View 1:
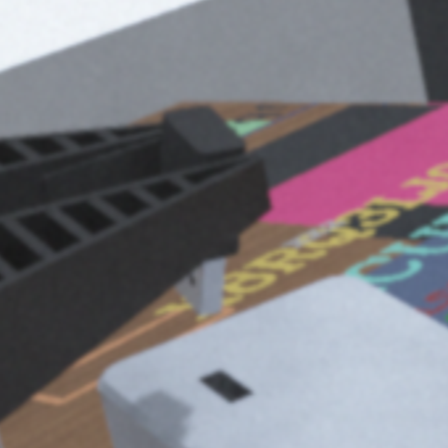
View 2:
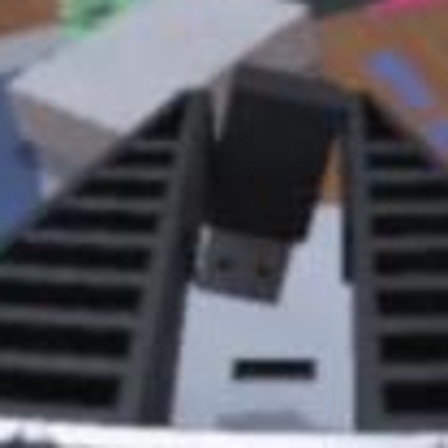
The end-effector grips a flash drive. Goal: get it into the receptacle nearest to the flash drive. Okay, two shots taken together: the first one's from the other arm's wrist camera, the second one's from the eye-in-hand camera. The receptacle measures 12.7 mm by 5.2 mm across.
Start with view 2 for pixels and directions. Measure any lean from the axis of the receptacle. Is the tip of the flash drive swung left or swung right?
It's swung left.
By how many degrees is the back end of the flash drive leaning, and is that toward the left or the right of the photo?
14°, toward the right.
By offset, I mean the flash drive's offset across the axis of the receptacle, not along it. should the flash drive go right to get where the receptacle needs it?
yes
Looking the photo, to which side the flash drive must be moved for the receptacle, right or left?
Right
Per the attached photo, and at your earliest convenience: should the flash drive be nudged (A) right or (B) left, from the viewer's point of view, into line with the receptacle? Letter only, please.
A
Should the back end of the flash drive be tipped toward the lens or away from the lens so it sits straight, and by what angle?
Toward the lens, 8°
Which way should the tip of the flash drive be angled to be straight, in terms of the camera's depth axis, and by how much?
Away from the camera, 8°
